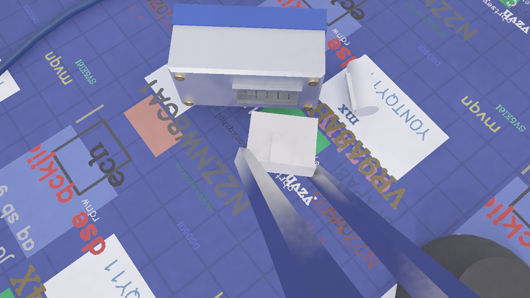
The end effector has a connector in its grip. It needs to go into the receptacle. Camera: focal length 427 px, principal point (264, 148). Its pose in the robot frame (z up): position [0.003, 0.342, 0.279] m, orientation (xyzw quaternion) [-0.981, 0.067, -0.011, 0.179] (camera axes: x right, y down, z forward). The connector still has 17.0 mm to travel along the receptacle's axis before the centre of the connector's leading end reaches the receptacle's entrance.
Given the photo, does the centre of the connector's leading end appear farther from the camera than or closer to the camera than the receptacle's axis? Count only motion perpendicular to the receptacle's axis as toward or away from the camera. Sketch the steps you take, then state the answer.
Leading end at (284, 120), receptacle at (266, 98)
Gap along the axis ≈ 17.0 mm
Pushed straight in, it lands at (285, 91)
Its miss has a component of 7.8 px closer to the camera
Scale that way ≈ 0.88 px/mm
Offset = 7.8 / 0.88 = 8.9 mm
Answer: Closer
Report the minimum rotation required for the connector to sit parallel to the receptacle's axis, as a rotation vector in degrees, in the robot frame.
[0, 0, 4]
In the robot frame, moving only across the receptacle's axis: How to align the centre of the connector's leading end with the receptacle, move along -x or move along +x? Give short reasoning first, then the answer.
Move right ≈ -9.5 mm, along [0.98, -0.18, 0.00]
Move farther from the camera ≈ 8.8 mm, along [0.00, 0.00, -1.00]
x: -9.5 × 0.98 + 8.8 × 0.0 = -9.3 mm
Answer: -x
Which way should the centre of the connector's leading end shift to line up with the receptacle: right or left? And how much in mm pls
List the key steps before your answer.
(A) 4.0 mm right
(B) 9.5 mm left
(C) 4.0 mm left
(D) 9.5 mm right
Leading end at (284, 120), receptacle at (266, 98)
Gap along the axis ≈ 17.0 mm
Pushed straight in, it lands at (285, 91)
Its miss has a component of 17.7 px right
Scale that way ≈ 1.87 px/mm
Offset = 17.7 / 1.87 = 9.5 mm
Answer: B
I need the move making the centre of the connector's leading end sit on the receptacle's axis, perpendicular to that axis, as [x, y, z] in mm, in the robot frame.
[-9.3, 1.7, -8.9]
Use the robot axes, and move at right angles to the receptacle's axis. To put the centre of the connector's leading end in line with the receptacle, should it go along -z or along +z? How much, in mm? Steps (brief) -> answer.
Move right ≈ -9.5 mm, along [0.98, -0.18, 0.00]
Move farther from the camera ≈ 8.8 mm, along [0.00, 0.00, -1.00]
z: -9.5 × 0.0 + 8.8 × -1.0 = -8.8 mm
Answer: 8.8 mm -z
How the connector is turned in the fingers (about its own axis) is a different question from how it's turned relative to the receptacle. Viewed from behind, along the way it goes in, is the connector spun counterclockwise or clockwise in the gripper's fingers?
counterclockwise
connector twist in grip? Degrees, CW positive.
-27°
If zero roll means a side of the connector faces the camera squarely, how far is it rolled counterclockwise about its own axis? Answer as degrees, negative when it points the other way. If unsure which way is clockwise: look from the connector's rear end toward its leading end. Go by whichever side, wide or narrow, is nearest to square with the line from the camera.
-1
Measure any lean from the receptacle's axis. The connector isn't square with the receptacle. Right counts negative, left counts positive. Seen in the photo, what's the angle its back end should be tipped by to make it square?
-4°
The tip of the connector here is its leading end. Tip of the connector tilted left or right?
Right
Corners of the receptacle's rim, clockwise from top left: (235, 90), (298, 92), (296, 105), (237, 103)
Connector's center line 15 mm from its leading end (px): (281, 147)
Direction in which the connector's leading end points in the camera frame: [0.11, -0.93, 0.35]
